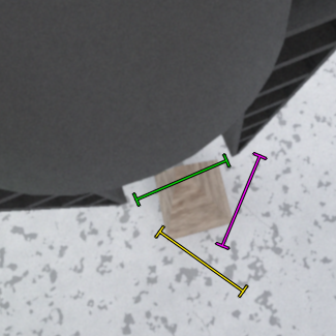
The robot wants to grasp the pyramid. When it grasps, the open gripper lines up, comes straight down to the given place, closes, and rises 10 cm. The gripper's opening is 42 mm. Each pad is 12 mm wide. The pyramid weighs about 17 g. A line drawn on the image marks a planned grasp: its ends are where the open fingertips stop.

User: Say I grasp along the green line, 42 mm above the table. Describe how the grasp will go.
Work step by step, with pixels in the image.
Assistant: Open fingertips: (136, 199) and (226, 160)
Way in: clear.
The fingers overlap it by 21 mm from their tips.
Width at the pads: 14 mm
Once gripped, the pads press on it about 15° from head-on.
Weight: about 17 g
Center of mass: (190, 192), 1 mm horizontally from the middle of where it's gripped
The pads can hold that.
Answer: It's held firmly, and lifts cleanly.
